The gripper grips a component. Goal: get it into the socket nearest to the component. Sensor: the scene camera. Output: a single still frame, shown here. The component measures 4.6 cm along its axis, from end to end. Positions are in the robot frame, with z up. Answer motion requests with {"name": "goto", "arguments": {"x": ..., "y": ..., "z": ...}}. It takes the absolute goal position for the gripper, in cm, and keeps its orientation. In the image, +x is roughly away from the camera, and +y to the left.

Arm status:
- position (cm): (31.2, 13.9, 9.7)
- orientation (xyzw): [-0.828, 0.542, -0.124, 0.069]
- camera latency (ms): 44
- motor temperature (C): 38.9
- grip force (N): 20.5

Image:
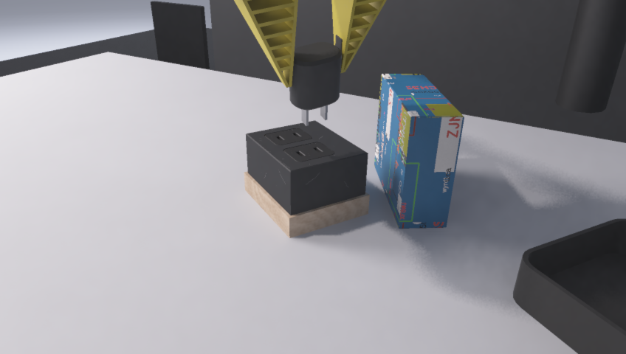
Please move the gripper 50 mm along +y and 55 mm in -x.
{"name": "goto", "arguments": {"x": 25.7, "y": 18.9, "z": 9.7}}
